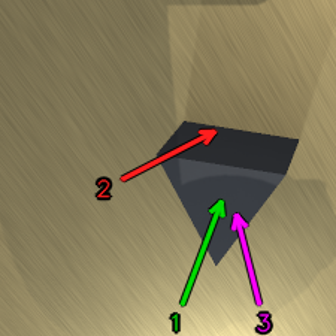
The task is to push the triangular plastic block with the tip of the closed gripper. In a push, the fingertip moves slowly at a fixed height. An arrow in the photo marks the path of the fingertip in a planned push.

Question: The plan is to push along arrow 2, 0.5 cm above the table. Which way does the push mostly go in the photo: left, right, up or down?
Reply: right

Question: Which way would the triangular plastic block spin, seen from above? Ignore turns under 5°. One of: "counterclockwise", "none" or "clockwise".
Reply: clockwise
